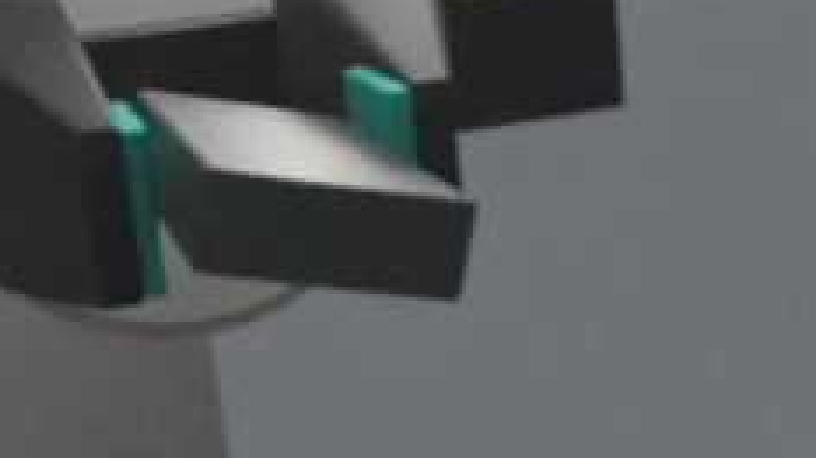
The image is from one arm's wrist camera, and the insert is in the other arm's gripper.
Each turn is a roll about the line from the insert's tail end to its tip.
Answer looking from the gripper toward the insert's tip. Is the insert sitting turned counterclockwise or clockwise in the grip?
Counterclockwise
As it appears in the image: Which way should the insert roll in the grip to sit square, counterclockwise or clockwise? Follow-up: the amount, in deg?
Counterclockwise, 16 degrees
